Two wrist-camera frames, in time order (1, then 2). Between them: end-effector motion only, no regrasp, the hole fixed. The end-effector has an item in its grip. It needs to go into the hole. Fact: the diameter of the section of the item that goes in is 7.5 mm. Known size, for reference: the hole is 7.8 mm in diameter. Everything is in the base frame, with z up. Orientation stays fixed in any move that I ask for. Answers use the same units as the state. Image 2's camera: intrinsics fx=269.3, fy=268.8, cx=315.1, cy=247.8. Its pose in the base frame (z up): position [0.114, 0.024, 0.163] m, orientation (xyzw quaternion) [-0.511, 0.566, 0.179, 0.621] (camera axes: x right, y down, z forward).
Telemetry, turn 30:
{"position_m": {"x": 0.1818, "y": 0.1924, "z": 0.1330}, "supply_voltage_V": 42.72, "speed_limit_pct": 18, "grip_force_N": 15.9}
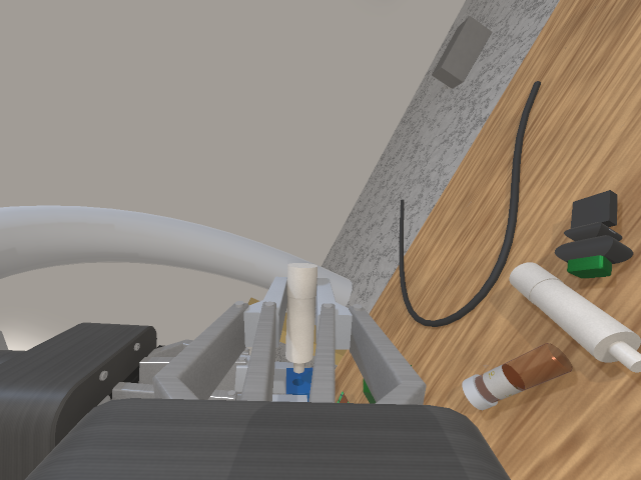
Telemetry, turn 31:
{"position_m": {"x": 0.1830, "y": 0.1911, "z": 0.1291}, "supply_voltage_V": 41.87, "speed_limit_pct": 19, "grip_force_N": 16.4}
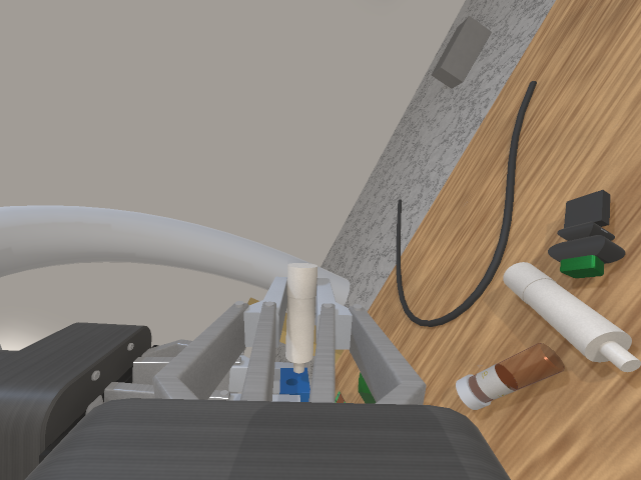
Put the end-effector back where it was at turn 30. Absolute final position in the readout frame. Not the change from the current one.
{"x": 0.1818, "y": 0.1924, "z": 0.1330}

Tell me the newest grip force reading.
16.4 N
